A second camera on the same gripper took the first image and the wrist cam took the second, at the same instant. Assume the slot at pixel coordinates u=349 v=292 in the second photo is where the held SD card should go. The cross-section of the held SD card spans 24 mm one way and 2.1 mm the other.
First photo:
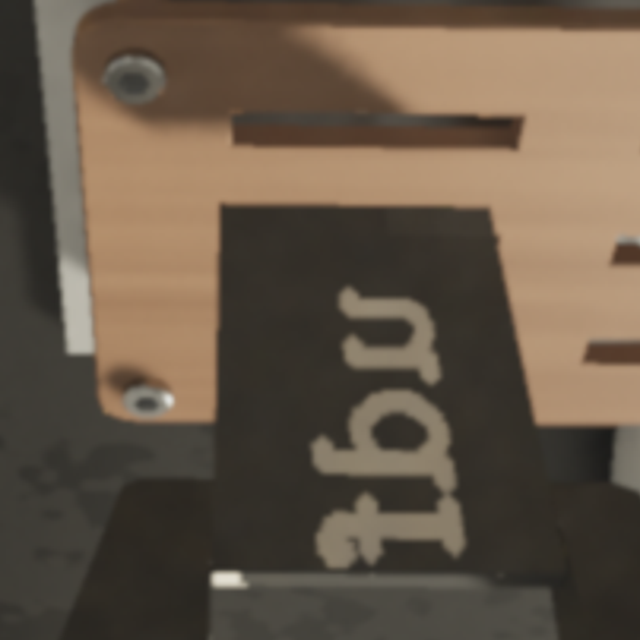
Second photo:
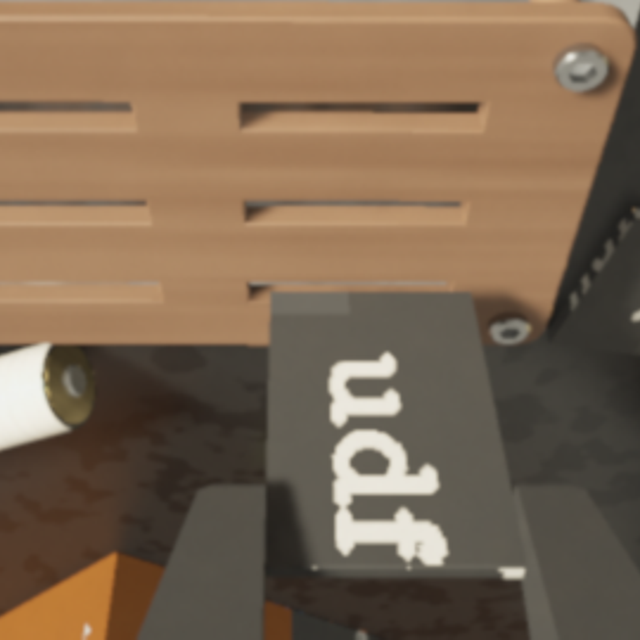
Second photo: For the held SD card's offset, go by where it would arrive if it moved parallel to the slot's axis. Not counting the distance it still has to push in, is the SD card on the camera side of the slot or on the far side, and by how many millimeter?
On the camera side, 5 mm.

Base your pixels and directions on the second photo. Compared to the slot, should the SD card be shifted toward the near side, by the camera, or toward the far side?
Toward the far side, 5 mm.

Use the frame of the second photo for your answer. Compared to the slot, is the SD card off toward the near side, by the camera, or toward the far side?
Toward the near side, 5 mm.

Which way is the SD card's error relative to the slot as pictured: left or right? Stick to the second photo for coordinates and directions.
Right

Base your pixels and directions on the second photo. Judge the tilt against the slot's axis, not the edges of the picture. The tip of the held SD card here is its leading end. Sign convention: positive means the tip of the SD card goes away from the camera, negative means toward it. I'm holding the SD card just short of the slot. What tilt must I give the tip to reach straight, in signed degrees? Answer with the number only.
-3
